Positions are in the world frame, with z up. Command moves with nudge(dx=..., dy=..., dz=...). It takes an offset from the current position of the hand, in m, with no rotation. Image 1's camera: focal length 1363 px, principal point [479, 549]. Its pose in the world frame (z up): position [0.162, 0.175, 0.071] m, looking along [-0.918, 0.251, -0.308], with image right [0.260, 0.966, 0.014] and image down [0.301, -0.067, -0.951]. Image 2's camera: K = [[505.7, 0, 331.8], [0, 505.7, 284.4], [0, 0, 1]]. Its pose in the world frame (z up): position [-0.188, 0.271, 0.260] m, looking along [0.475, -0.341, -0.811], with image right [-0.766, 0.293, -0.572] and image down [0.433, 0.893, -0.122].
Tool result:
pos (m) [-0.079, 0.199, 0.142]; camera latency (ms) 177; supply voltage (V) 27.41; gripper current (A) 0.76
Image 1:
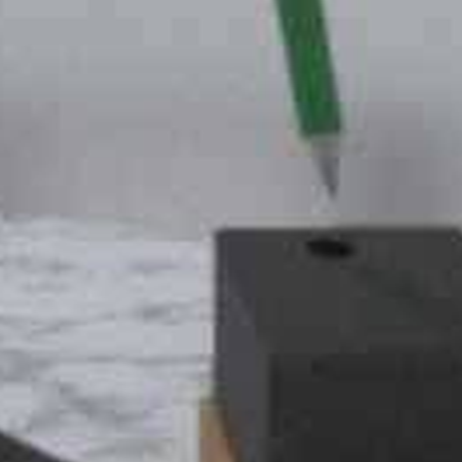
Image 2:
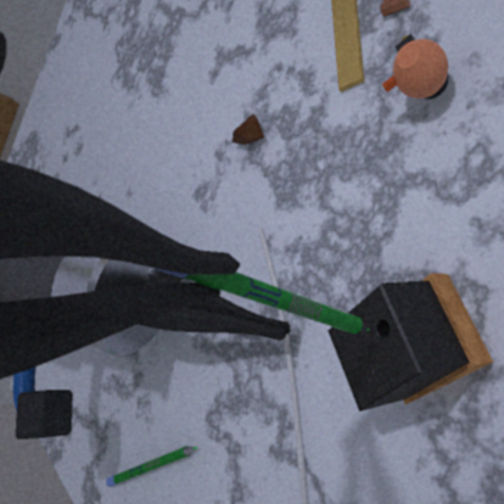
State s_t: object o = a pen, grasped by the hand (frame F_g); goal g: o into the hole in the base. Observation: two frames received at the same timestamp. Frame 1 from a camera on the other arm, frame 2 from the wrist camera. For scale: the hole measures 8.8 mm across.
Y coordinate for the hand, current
0.199
